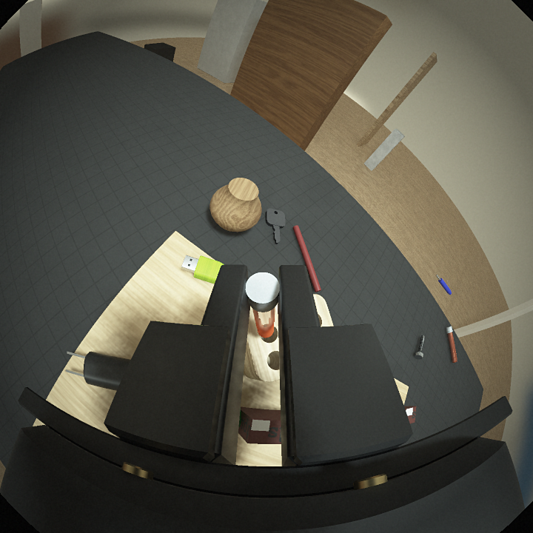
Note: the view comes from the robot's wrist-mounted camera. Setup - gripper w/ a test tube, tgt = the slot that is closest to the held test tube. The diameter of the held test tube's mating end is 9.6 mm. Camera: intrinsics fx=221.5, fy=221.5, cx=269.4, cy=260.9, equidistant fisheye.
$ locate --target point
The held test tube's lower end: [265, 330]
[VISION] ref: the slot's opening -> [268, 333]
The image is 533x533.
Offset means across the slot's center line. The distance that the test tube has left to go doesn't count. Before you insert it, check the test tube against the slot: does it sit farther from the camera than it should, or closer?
Closer
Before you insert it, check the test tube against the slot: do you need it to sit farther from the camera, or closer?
Farther
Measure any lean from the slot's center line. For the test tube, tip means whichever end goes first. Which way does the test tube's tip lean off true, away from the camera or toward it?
Away
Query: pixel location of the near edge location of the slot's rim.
[260, 336]
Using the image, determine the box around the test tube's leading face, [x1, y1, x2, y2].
[258, 323, 272, 337]
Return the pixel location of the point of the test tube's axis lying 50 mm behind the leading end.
[263, 298]
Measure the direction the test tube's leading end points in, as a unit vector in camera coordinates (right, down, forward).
[0.00, 0.52, 0.85]
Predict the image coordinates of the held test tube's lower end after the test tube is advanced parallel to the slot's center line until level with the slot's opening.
[259, 332]
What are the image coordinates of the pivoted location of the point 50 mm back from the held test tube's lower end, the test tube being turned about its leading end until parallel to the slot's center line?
[310, 311]
